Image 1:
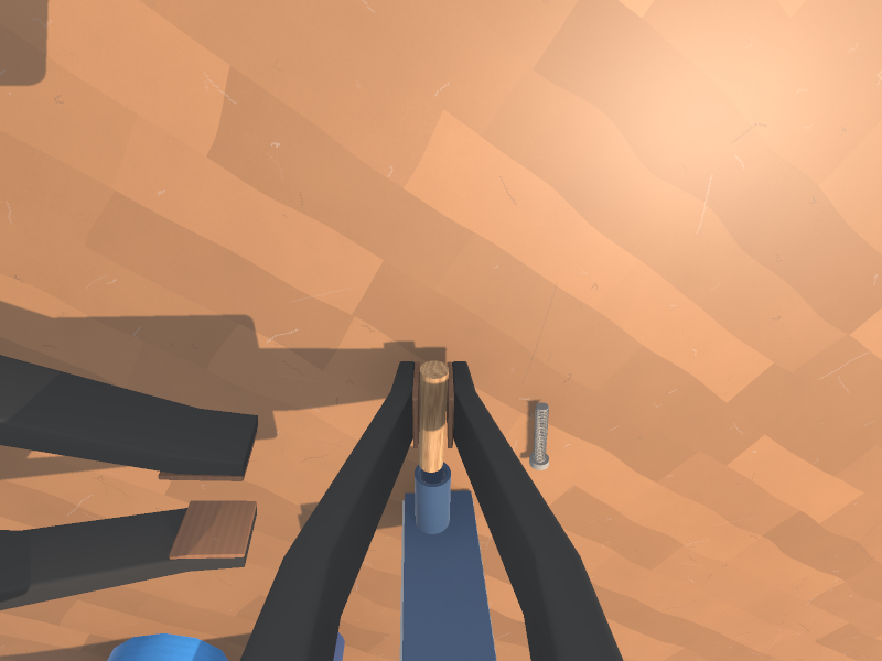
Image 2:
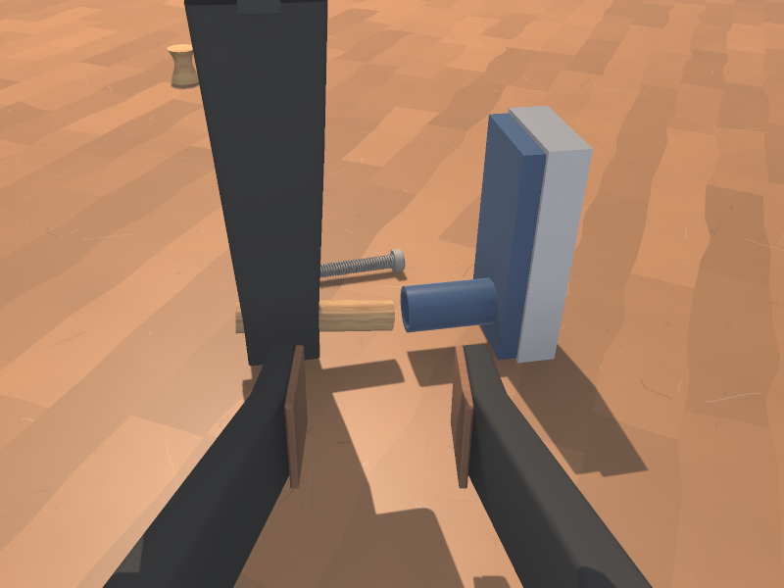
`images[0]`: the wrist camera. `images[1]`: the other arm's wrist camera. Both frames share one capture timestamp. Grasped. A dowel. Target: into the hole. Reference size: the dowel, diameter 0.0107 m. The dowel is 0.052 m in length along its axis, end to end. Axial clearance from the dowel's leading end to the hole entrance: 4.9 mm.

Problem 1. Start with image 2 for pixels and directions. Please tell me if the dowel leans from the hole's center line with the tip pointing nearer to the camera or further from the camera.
Further
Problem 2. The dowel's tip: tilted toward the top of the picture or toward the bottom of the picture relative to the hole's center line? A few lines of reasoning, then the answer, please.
Tip at [391, 315]
50 mm back along its center line: [243, 317]
If it were straight, that would be at [244, 330]
The difference has a component of 13.1 px toward the top of the picture
At about 3.02 px/mm, that's 13.1 / 3.02 = 4.3 mm
Its back end leans asin(4.3 / 50) = 5° that way, so its tip points toward the bottom of the picture
=> Down
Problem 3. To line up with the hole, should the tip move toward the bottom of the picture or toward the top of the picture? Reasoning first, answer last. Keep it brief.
Tip at [391, 315], hole at [405, 309]
Gap along the axis ≈ 4.9 mm
Pushed straight in, it lands at [405, 313]
Its miss has a component of 4.1 px toward the bottom of the picture
Scale that way ≈ 2.9 px/mm
Offset = 4.1 / 2.9 = 1.4 mm
=> Up
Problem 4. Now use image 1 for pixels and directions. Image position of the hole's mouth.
[432, 472]
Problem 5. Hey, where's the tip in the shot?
[430, 462]
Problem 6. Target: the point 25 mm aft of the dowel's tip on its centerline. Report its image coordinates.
[432, 421]
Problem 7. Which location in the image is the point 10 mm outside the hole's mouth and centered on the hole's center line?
[432, 455]
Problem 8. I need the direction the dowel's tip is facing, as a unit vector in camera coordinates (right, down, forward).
[-0.04, 0.83, 0.56]
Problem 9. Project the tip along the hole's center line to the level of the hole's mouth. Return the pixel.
[430, 470]
